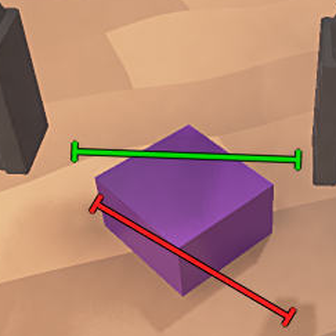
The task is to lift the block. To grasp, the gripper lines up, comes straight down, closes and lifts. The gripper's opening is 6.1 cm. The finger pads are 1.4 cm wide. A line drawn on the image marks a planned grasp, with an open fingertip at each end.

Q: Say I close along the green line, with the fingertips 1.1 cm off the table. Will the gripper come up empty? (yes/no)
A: yes
